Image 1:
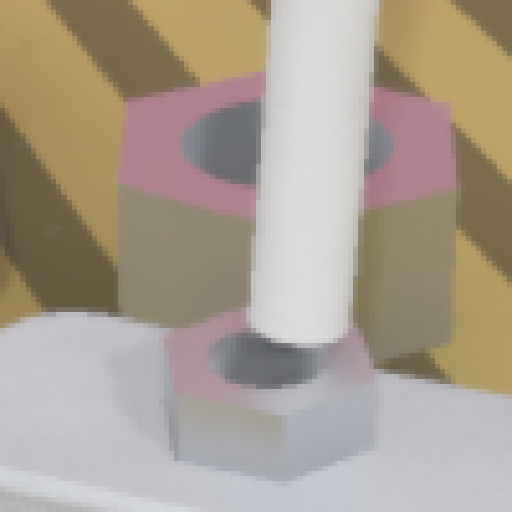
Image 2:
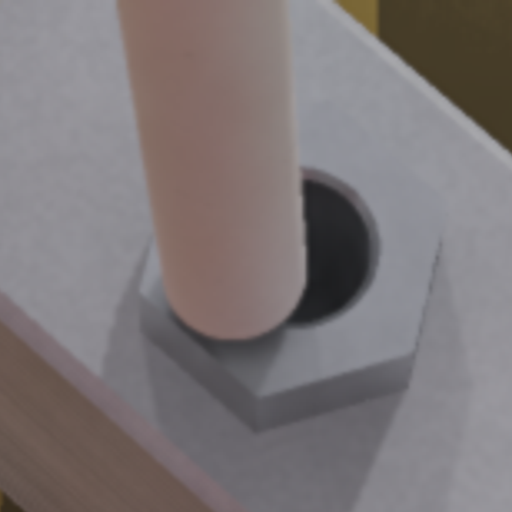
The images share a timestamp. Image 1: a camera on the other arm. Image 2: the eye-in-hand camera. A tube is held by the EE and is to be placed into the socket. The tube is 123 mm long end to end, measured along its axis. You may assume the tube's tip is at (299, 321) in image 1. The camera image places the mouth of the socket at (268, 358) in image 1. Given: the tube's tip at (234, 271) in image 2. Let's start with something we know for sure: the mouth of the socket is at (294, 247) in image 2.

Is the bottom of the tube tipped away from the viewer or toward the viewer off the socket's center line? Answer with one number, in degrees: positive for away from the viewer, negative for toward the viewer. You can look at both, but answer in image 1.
-1
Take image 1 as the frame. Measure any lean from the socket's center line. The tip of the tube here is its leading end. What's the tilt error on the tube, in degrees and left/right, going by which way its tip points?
3° left
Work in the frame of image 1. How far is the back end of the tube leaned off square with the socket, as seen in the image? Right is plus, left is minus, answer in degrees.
3°
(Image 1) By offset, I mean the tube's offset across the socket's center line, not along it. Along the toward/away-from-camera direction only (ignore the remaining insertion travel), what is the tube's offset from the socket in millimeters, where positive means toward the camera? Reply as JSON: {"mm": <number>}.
{"mm": -3}
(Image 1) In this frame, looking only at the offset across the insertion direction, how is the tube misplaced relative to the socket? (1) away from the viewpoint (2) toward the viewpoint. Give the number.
1
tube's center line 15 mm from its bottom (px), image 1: (312, 163)
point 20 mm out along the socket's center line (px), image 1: (270, 146)
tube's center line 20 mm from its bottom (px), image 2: (218, 138)
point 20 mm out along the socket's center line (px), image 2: (306, 114)
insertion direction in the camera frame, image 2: [0.01, 0.19, 0.98]
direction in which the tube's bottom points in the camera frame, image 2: [0.07, 0.19, 0.98]
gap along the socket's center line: 2 mm
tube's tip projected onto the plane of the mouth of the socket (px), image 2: (233, 281)
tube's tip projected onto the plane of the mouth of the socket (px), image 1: (299, 339)
